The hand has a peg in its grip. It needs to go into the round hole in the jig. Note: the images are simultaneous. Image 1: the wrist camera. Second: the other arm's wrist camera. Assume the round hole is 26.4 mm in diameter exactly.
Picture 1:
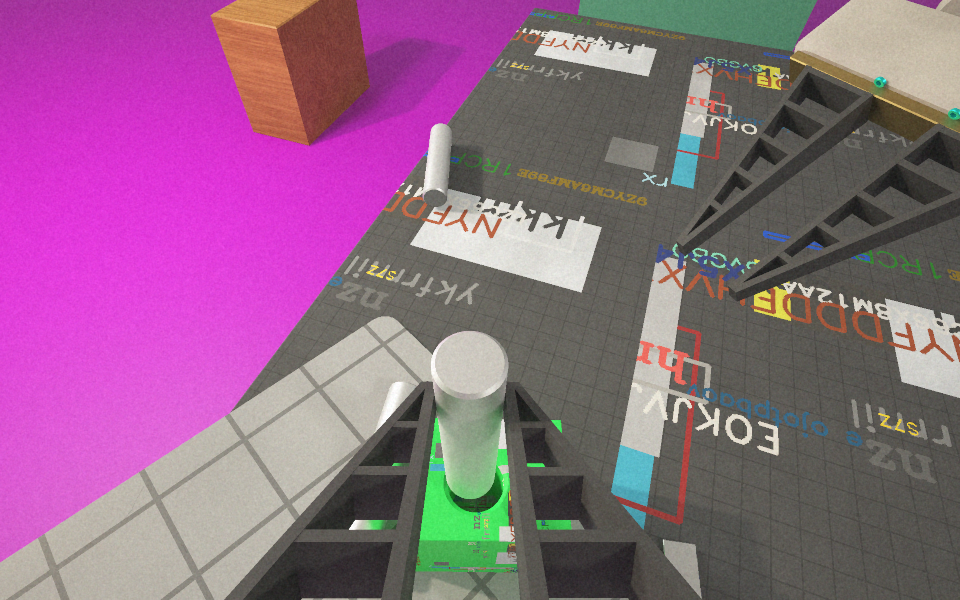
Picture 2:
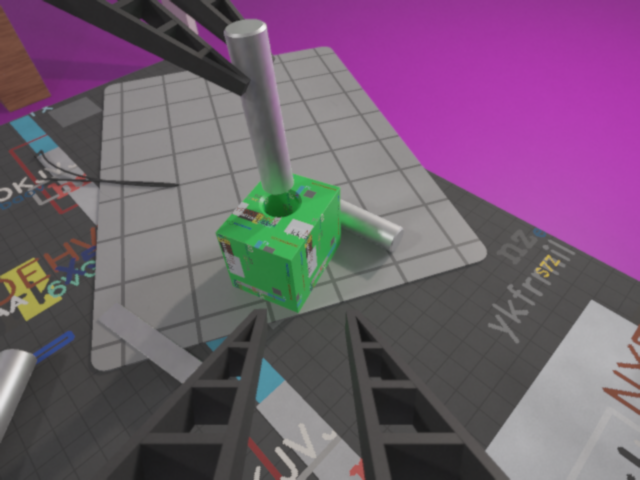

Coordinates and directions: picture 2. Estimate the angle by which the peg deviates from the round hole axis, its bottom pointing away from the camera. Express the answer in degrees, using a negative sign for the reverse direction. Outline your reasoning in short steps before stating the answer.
Bottom at (278, 185)
50 mm back along its center line: (264, 120)
If it were straight, that would be at (268, 121)
The difference has a component of 1.9 px further from the camera
At about 0.93 px/mm, that's 1.9 / 0.93 = 2.0 mm
Its back end leans asin(2.0 / 50) = 2° that way, so its bottom points nearer to the camera
Answer: -2

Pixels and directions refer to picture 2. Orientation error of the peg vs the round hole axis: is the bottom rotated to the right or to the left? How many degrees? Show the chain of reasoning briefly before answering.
Bottom at (278, 185)
50 mm back along its center line: (264, 120)
If it were straight, that would be at (268, 121)
The difference has a component of 4.3 px to the left
At about 1.68 px/mm, that's 4.3 / 1.68 = 2.6 mm
Its back end leans asin(2.6 / 50) = 3° that way, so its bottom points to the right
Answer: 3 deg right

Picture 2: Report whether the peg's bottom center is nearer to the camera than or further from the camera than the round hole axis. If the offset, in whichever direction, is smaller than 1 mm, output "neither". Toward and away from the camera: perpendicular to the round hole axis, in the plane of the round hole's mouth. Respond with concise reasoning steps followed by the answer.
Picture 2: bottom at (278, 185), round hole at (280, 202)
Picture 1: bottom at (470, 474), round hole at (475, 481)
Let g be the gap along the axis, d the offset away from picture 2's camera, and s the offset to the right in picture 2
s ≈ 0.3 mm
In picture 2 it looks 11.8 mm out along the axis: 0.73 g + 0.68 d = 11.8
In picture 1 it looks 3.0 mm out along the axis: 0.33 g - 0.56 d + 0.76 s = 3.0
Solving: g = 13.4 mm, d = 3.0 mm
Answer: further

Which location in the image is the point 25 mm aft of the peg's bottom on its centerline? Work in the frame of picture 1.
(470, 455)

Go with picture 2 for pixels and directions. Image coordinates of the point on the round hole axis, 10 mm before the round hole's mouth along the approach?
(278, 191)

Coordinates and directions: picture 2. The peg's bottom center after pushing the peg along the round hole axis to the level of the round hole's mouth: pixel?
(280, 199)

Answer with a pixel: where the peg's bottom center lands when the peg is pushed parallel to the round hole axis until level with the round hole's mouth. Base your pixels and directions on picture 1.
(470, 484)
